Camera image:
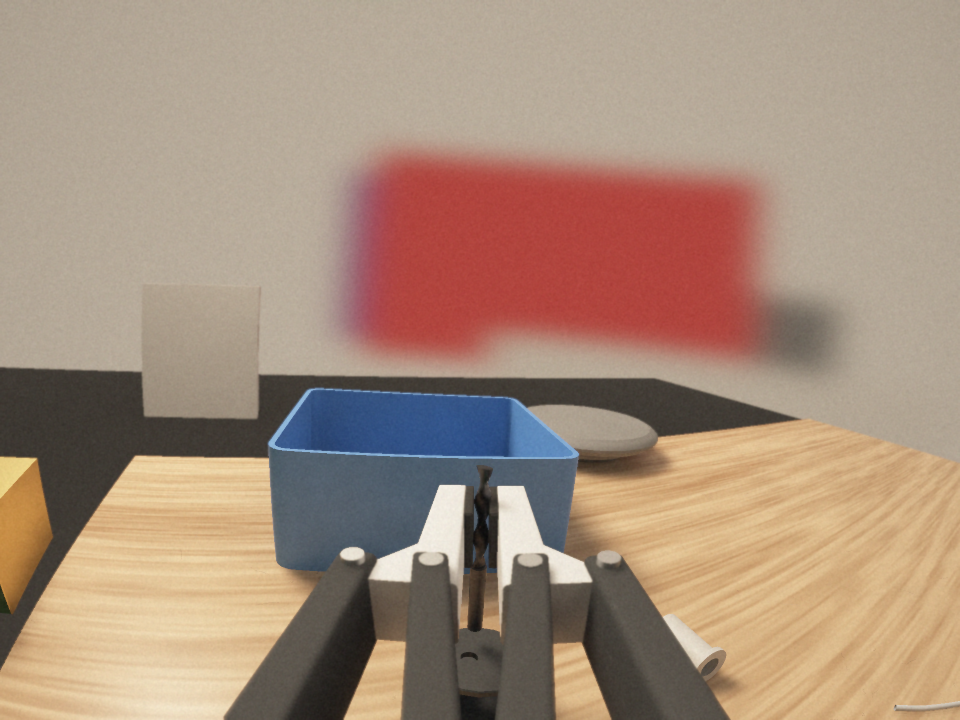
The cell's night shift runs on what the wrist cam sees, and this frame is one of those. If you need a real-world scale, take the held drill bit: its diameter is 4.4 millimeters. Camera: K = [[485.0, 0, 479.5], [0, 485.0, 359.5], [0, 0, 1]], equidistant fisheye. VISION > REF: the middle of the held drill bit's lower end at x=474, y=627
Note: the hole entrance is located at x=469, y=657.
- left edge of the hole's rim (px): x=460, y=656
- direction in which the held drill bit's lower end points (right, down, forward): [-0.05, 0.97, 0.22]
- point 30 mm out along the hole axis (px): x=477, y=574
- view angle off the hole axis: 47°
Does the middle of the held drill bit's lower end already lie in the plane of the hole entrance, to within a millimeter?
no
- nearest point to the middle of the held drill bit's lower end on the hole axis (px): x=470, y=642
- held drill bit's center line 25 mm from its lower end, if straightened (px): x=481, y=558
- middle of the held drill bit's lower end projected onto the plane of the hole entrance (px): x=473, y=642
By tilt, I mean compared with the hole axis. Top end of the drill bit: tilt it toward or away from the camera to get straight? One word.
away
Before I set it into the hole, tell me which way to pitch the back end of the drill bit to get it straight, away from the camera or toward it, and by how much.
Away from the camera by 5°
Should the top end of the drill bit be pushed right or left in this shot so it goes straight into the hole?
Right.
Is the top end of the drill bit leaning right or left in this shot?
Left.
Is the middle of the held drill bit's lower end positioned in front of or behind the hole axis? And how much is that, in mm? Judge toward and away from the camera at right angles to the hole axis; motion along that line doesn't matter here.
behind, 7.0 mm
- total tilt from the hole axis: 5°
